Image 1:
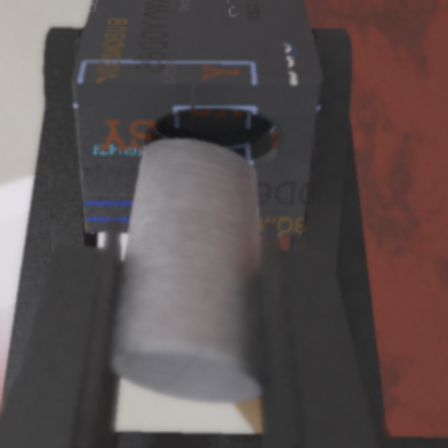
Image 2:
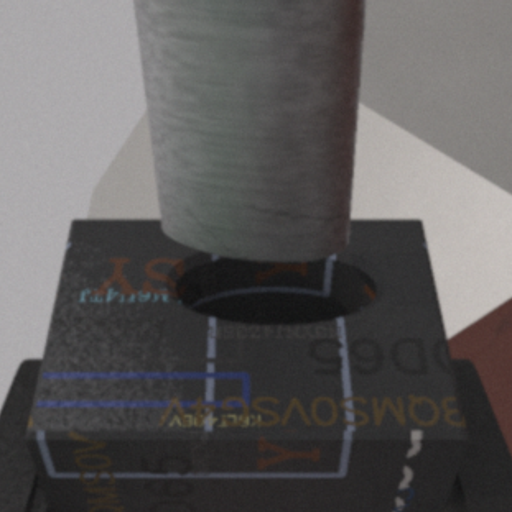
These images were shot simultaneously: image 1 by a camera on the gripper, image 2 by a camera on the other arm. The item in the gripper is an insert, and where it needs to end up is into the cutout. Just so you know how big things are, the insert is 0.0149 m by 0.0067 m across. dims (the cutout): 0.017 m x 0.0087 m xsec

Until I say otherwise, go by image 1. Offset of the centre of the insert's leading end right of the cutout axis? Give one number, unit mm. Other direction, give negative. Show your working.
Tip at [200, 162], cutout at [214, 140]
Gap along the axis ≈ 4.8 mm
Pushed straight in, it lands at [200, 143]
Its miss has a component of 14.3 px left
Scale that way ≈ 7.59 px/mm
Offset = 14.3 / 7.59 = 1.9 mm
Final answer: -1.9
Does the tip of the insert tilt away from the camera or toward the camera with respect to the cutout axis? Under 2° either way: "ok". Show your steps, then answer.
If it were straight, the insert would be seen about 33° from end-on
It's seen about 28° from end-on
Its back end leans 33 - 28 = 5° toward the camera, so its tip points away from the camera
Final answer: Away
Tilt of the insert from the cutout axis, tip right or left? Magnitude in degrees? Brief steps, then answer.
Tip at [200, 162]
30 mm back along its center line: [191, 308]
If it were straight, that would be at [199, 325]
The difference has a component of 8.3 px left
At about 10.08 px/mm, that's 8.3 / 10.08 = 0.8 mm
Its back end leans asin(0.8 / 30) = 2° that way, so its tip points right
Final answer: Right, 2°
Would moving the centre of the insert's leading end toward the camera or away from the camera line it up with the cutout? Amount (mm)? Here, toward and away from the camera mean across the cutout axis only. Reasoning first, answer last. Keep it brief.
Image 1: tip at [200, 162], cutout at [214, 140]
Image 2: tip at [253, 239], cutout at [276, 281]
Let g be the gap along the axis, d the offset away from image 1's camera, and s the offset to the right in image 1
s ≈ -1.9 mm
In image 1 it looks 2.8 mm out along the axis: 0.52 g + 0.86 d + 0.01 s = 2.8
In image 2 it looks 3.2 mm out along the axis: 0.73 g - 0.68 d + 0.05 s = 3.2
Solving: g = 4.8 mm, d = 0.4 mm
Final answer: Toward, 0.4 mm
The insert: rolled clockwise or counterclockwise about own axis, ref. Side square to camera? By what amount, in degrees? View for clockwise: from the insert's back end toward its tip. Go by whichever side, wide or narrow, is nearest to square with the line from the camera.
Clockwise, 11°
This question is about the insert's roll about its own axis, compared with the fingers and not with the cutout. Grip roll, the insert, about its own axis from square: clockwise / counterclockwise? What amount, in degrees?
Clockwise, 13°
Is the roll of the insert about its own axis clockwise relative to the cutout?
Yes
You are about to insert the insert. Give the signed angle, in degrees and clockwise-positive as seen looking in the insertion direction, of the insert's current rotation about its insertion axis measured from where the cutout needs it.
+13°
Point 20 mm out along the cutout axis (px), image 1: [216, 232]
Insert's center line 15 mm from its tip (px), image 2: [248, 51]
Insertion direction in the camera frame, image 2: [0.00, 0.64, 0.77]
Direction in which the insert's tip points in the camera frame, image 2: [0.03, 0.69, 0.72]
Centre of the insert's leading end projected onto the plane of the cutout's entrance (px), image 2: [253, 285]
